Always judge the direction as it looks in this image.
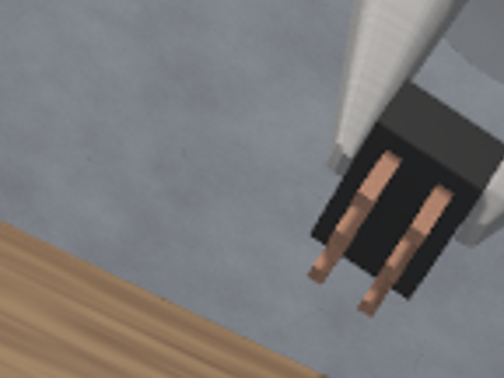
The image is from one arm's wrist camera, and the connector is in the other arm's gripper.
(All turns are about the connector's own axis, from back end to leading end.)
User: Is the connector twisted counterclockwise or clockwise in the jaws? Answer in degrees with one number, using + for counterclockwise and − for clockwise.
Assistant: -5
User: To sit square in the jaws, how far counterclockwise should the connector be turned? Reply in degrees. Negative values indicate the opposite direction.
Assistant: 5
